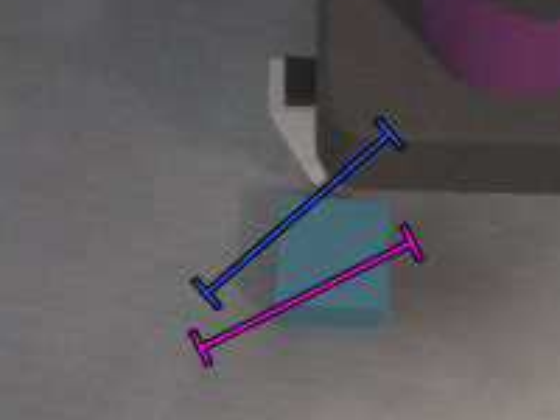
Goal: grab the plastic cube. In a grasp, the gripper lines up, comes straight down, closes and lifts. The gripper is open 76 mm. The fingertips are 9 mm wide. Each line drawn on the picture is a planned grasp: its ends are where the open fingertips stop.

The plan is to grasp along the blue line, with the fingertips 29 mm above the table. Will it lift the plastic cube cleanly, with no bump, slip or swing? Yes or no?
No
